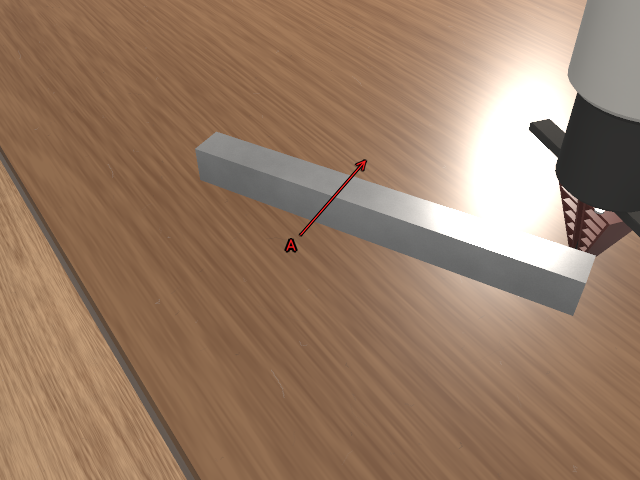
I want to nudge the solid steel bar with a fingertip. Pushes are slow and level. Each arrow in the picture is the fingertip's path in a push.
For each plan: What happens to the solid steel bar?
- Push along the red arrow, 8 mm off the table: It slides, and turns clockwise by about 35° (seen from above).
